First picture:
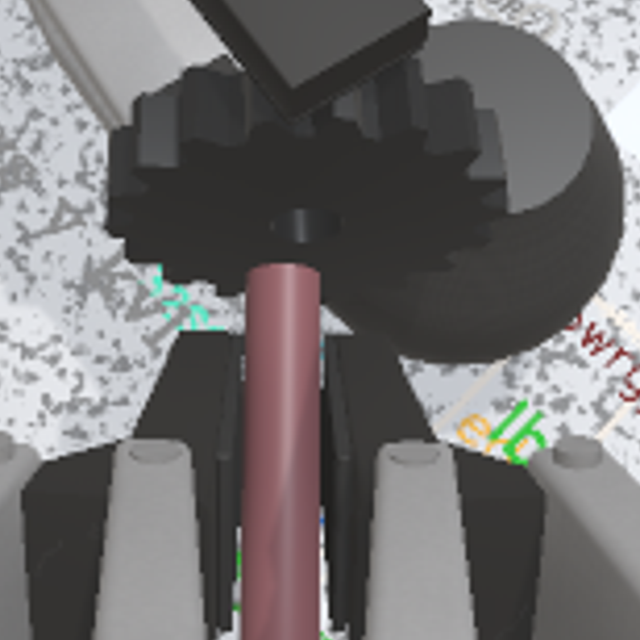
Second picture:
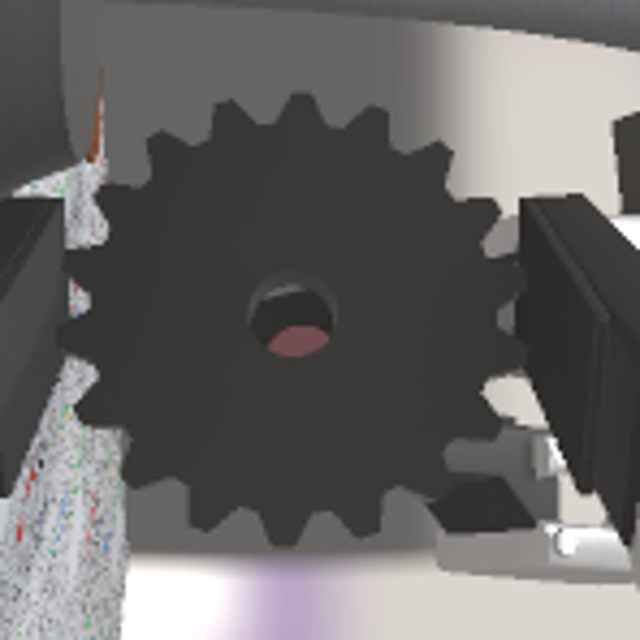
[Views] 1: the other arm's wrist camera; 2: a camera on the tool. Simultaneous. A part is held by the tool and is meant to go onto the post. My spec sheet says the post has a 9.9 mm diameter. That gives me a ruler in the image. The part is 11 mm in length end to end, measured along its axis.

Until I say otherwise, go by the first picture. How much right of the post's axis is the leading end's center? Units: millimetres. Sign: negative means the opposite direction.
+3

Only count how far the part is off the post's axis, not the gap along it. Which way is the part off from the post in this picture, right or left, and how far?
Right, 3 mm

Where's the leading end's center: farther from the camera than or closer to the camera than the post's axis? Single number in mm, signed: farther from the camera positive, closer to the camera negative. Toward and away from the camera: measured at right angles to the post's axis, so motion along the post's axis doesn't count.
+2

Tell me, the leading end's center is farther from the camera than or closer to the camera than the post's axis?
Farther

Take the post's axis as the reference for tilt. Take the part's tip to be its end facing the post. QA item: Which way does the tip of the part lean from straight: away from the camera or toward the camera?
The tip leans 5° toward the camera.

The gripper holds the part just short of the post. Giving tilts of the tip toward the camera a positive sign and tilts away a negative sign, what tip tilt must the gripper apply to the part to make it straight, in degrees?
-5°

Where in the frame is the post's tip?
(283, 276)

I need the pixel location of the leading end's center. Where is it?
(307, 225)

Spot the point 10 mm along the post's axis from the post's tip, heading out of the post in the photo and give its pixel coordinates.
(284, 207)

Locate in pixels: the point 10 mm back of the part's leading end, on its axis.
(304, 162)

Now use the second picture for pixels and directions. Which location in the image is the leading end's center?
(292, 325)

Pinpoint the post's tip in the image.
(303, 361)

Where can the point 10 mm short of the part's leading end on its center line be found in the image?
(292, 314)

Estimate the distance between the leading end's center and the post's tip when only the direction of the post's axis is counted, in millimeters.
8

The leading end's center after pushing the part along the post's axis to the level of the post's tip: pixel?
(287, 336)

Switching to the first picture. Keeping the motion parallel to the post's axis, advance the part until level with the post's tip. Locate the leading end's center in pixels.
(307, 281)
